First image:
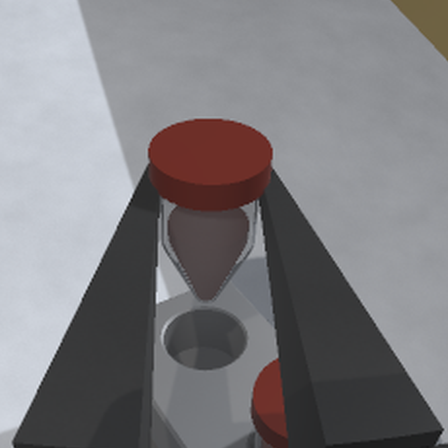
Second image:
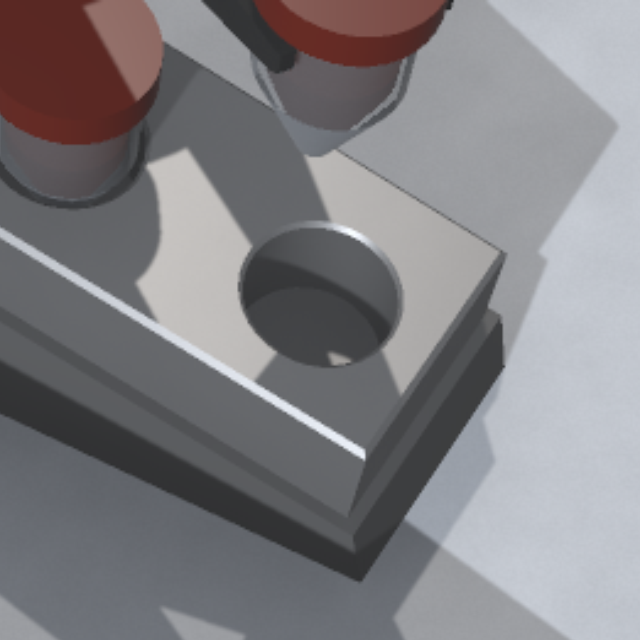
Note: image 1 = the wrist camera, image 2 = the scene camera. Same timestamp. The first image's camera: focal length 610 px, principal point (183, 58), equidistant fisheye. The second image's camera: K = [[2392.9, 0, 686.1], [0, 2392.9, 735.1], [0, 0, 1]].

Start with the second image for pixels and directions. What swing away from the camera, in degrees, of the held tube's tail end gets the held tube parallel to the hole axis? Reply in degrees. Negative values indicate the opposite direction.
0

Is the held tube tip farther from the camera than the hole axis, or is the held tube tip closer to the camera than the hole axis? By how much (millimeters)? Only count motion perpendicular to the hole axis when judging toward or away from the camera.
farther, 9 mm
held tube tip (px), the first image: (206, 295)
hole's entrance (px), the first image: (204, 336)
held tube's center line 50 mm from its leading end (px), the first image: (210, 162)
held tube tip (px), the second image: (313, 140)
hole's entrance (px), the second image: (321, 293)
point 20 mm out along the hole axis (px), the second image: (335, 238)
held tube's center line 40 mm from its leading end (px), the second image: (343, 4)
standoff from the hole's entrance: 34 mm
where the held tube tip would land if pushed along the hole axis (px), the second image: (292, 240)
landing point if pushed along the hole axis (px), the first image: (203, 362)

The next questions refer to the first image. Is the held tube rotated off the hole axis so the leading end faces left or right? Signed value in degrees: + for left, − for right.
0
